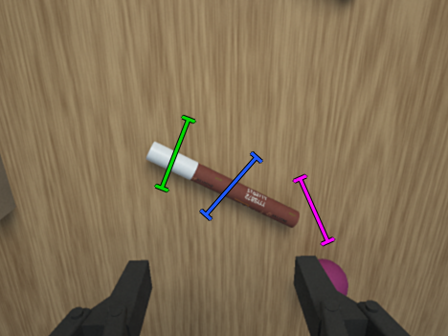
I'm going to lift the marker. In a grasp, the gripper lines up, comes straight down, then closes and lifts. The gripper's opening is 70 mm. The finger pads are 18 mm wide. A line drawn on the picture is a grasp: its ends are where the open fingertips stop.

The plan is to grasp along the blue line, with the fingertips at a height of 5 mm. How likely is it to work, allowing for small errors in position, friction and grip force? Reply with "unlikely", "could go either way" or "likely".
likely
